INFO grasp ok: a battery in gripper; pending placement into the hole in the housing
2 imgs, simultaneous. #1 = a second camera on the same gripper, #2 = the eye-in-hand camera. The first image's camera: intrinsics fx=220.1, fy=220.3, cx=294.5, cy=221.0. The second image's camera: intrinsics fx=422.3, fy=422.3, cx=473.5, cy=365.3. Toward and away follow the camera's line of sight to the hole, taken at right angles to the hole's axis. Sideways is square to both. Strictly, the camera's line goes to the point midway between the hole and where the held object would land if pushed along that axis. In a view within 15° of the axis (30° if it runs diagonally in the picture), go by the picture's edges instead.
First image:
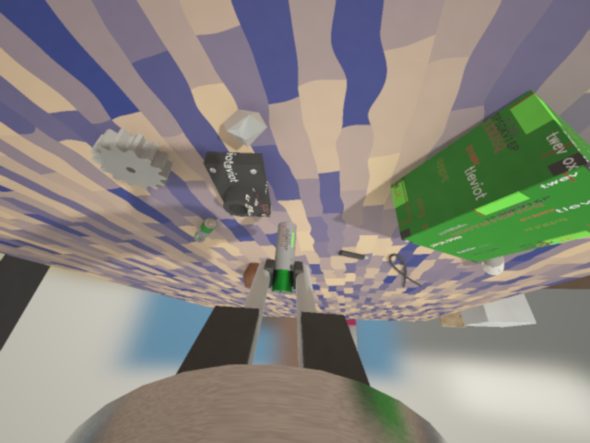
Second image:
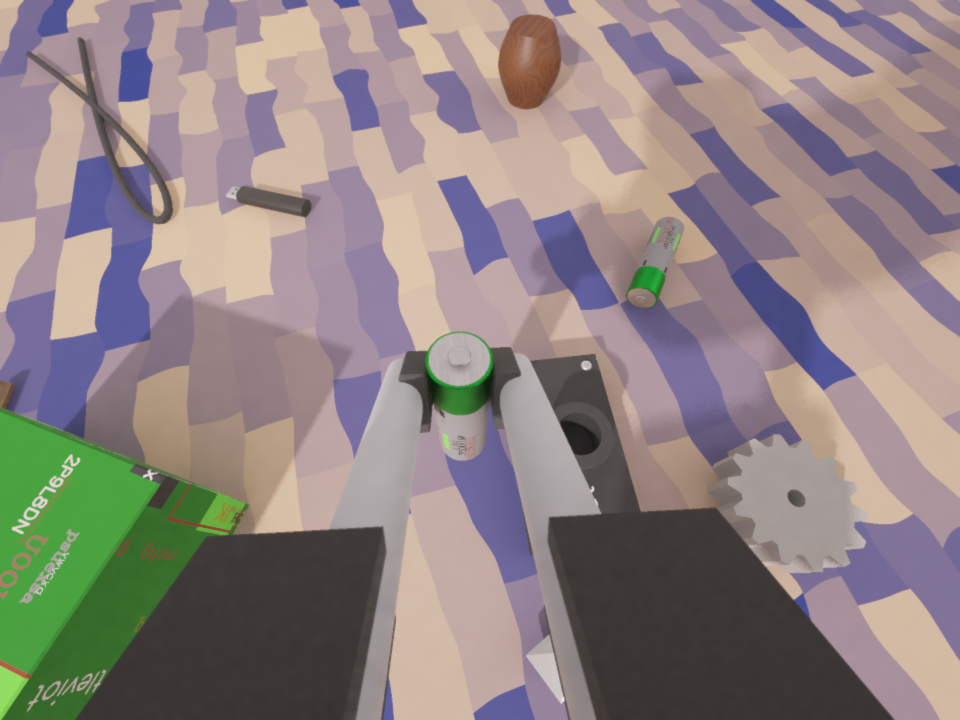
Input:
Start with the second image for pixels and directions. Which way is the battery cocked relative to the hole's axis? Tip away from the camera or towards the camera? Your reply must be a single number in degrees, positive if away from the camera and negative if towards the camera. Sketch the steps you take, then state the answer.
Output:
Tip at (462, 438)
50 mm back along its center line: (459, 358)
If it were straight, that would be at (457, 366)
The difference has a component of 8.1 px away from the camera
At about 4.33 px/mm, that's 8.1 / 4.33 = 1.9 mm
Its tail end leans asin(1.9 / 50) = 2° that way, so its tip points towards the camera
=> -2
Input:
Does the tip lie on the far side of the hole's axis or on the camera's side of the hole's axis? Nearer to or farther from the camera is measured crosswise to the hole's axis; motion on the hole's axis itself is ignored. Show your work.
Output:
The second image: tip at (462, 438), hole at (579, 433)
The first image: tip at (287, 225), hole at (238, 209)
Let g be the gap along the axis, d the offset away from the second image's camera, and s the offset to the right in the second image
s ≈ -35.3 mm
In the second image it looks -22.3 mm out along the axis: 0.38 g + 0.88 d + 0.28 s = -22.3
In the first image it looks 4.5 mm out along the axis: 0.87 g + 0.49 d - 0.08 s = 4.5
Solving: g = 13.0 mm, d = -19.7 mm
=> camera's side
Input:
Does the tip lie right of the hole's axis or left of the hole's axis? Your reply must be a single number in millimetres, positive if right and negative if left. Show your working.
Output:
Tip at (462, 438), hole at (579, 433)
Gap along the axis ≈ 12.9 mm
Pushed straight in, it lands at (463, 450)
Its miss has a component of 104.0 px left
Scale that way ≈ 2.95 px/mm
Offset = 104.0 / 2.95 = 35.3 mm
=> -35.3
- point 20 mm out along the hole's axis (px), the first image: (233, 231)
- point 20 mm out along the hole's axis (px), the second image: (593, 413)
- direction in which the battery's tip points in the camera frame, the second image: [-0.01, 0.49, 0.87]
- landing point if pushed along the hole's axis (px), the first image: (288, 211)
